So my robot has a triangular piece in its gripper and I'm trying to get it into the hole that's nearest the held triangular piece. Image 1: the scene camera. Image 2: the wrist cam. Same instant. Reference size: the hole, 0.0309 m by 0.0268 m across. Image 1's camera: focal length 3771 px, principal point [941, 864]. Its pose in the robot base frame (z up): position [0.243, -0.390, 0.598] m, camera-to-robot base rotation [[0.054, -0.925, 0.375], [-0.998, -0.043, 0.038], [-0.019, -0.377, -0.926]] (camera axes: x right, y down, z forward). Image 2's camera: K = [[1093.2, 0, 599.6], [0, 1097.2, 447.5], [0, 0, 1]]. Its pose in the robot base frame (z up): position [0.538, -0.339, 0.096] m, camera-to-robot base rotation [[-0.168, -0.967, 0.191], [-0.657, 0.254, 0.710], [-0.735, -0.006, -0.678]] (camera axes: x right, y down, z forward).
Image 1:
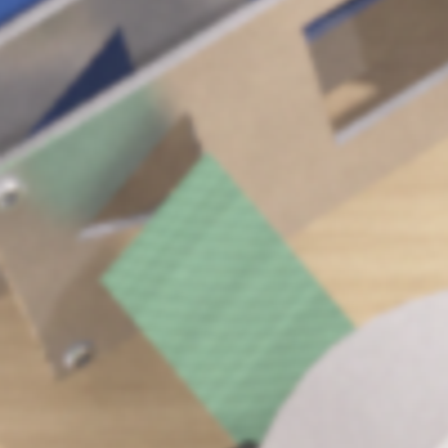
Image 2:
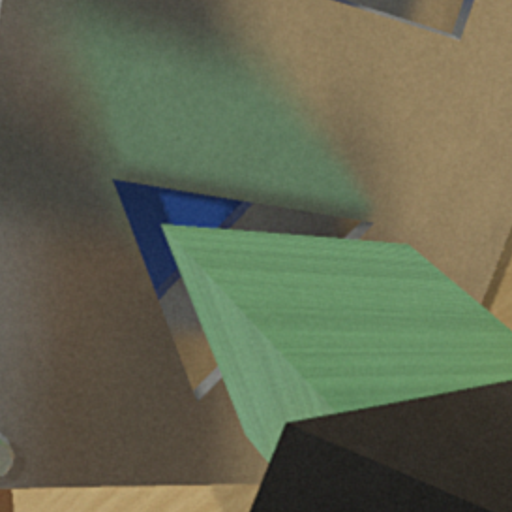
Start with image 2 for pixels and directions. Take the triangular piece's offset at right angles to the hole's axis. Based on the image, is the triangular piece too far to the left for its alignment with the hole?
No
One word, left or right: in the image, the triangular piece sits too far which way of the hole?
right
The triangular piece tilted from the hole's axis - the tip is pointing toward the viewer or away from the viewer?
Toward
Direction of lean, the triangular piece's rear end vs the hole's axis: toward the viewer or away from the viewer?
Away
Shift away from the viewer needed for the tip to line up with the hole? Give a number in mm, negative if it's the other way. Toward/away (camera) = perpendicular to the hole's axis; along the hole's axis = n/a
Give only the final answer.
-2.5
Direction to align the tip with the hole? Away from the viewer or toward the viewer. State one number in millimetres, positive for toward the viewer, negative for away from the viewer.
2.5
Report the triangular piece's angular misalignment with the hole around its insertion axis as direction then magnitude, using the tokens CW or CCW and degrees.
CCW 2
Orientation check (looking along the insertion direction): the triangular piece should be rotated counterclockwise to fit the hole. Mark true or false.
False
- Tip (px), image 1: [183, 221]
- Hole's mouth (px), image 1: [162, 185]
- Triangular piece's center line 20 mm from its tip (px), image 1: [251, 303]
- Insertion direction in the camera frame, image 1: [-0.60, -0.74, 0.31]
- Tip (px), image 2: [278, 305]
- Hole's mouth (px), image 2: [234, 273]
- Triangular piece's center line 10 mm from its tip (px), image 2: [319, 348]
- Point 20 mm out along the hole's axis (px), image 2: [300, 364]
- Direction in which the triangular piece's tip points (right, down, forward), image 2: [-0.62, -0.54, 0.56]
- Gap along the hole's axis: 6.3 mm
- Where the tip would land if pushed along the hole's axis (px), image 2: [258, 279]
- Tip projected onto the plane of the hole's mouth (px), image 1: [164, 196]
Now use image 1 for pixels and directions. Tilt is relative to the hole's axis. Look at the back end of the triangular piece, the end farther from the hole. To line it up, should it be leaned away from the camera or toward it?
Toward it
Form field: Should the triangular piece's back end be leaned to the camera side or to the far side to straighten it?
The back end should be leaned 5° to the camera side.
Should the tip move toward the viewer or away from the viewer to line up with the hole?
Toward
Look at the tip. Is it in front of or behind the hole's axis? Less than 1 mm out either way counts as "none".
Behind
